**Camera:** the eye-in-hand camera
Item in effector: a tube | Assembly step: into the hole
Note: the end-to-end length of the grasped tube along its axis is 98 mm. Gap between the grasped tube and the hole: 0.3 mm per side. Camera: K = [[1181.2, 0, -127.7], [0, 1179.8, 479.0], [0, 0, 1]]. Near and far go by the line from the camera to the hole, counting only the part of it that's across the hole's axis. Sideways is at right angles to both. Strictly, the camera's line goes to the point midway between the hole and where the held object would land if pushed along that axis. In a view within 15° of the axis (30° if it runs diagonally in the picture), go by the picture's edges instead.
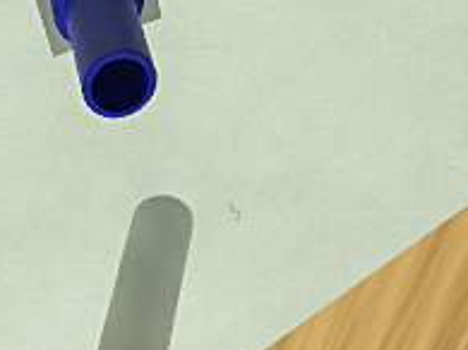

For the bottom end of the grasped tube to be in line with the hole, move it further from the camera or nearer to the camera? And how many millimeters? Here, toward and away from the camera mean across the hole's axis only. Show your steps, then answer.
Tip at (162, 221), hole at (119, 85)
Gap along the axis ≈ 29.5 mm
Pushed straight in, it lands at (134, 119)
Its miss has a component of 37.0 px further from the camera
Scale that way ≈ 5.29 px/mm
Offset = 37.0 / 5.29 = 7.0 mm
Answer: nearer, 7.0 mm

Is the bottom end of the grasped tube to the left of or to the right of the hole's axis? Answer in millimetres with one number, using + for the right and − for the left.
0.8

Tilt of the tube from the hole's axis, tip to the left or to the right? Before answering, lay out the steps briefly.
Tip at (162, 221)
20 mm back along its center line: (144, 299)
If it were straight, that would be at (185, 304)
The difference has a component of 38.1 px to the left
At about 7.43 px/mm, that's 38.1 / 7.43 = 5.1 mm
Its tail end leans asin(5.1 / 20) = 15° that way, so its tip points to the right
Answer: right

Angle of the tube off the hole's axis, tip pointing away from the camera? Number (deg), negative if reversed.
7
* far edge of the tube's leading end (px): (168, 246)
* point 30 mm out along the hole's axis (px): (147, 188)
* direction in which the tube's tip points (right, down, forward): [0.29, -0.69, 0.66]
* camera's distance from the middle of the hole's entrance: 20.9 cm
